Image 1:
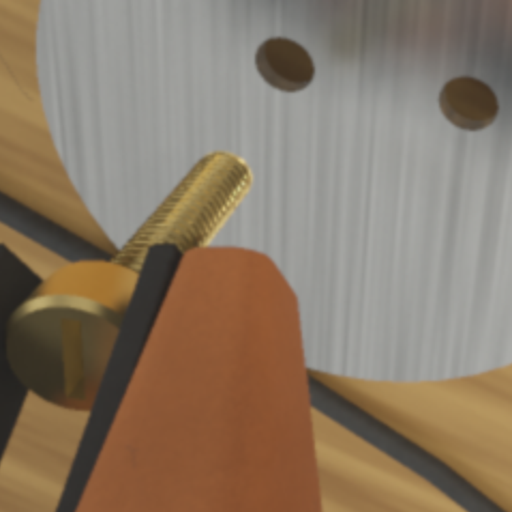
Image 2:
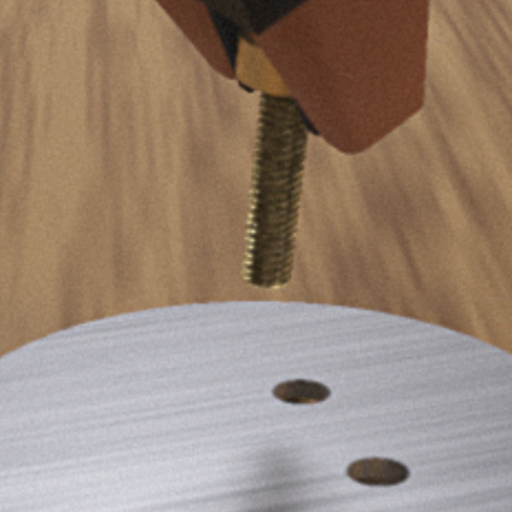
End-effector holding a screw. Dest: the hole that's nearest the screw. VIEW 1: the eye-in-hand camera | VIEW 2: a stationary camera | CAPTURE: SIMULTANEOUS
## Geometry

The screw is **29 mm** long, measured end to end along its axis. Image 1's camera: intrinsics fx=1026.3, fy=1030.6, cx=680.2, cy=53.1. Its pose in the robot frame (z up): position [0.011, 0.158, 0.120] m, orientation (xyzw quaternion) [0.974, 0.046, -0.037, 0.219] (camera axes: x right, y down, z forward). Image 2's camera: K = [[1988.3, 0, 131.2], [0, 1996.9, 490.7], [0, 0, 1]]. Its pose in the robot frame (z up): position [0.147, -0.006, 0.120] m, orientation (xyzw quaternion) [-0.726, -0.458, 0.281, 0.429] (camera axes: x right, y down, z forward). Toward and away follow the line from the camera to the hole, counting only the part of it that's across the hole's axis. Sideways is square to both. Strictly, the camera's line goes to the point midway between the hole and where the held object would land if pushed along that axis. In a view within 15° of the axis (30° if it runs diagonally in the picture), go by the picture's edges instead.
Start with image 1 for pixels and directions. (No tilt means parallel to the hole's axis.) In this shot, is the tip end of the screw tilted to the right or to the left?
It's tilted to the left.

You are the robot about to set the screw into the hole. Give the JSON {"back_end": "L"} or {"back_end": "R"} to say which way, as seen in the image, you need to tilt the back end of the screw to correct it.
{"back_end": "L"}

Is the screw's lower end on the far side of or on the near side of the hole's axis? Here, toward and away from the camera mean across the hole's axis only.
Far side

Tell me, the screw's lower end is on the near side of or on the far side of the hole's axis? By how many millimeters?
Far side, 3.9 mm

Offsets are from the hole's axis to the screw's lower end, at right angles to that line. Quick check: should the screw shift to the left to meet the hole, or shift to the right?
It should shift to the left.

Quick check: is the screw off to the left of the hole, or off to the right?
It's off to the right.

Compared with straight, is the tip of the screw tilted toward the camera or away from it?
The tip is tilted 5° away from the camera.

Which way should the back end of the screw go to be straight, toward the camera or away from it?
Away from the camera, by 5°.
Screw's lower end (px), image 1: [225, 174]
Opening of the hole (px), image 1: [284, 65]
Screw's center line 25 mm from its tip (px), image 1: [101, 325]
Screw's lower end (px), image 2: [265, 279]
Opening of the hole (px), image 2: [301, 392]
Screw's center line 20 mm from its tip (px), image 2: [284, 113]
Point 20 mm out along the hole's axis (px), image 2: [305, 234]
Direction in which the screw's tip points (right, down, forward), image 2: [-0.07, 0.85, 0.53]
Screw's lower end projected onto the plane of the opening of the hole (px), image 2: [263, 400]
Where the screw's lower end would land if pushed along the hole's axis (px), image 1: [289, 105]

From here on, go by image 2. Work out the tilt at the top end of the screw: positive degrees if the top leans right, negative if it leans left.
+5°
